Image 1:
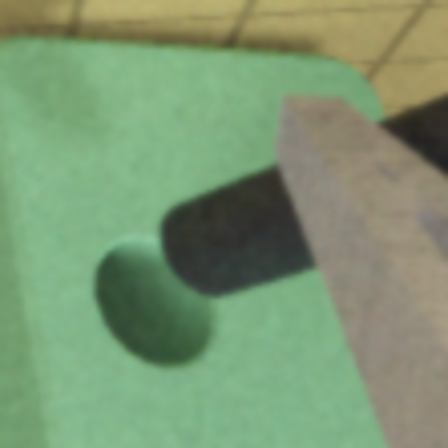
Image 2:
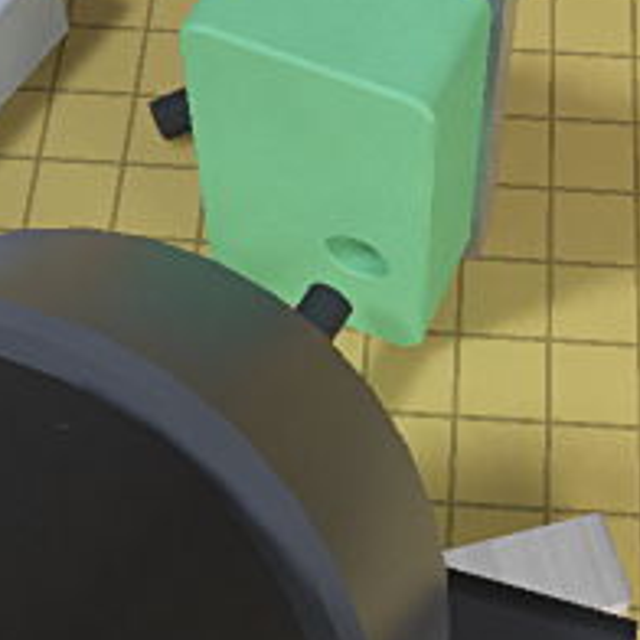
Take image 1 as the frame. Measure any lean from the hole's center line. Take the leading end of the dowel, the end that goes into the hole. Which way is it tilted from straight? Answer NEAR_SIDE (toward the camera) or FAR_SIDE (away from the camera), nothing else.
NEAR_SIDE

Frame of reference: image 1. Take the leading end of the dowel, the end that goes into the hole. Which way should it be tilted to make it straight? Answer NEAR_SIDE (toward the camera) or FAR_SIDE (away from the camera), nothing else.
FAR_SIDE

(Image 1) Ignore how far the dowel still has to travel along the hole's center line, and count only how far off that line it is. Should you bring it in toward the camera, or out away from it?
In toward the camera

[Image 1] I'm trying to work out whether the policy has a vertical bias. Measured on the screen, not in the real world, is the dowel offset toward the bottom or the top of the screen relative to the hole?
Top

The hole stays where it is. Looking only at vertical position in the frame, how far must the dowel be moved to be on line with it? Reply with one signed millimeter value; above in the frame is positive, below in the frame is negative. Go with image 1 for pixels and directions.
-2.1 mm

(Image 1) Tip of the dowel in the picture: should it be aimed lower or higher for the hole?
lower

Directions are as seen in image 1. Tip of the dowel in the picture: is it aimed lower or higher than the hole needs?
higher
